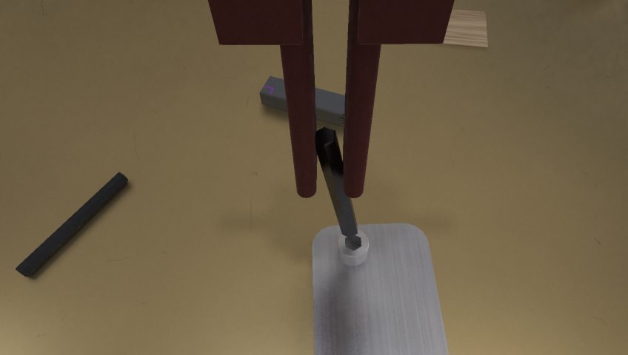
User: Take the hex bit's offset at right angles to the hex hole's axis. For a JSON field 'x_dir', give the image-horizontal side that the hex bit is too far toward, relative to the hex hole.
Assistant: left

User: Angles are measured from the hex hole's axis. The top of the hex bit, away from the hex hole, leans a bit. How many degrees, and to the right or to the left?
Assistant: 8.3° to the left

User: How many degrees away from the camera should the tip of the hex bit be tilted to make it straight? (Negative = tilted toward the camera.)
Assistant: -3.3°
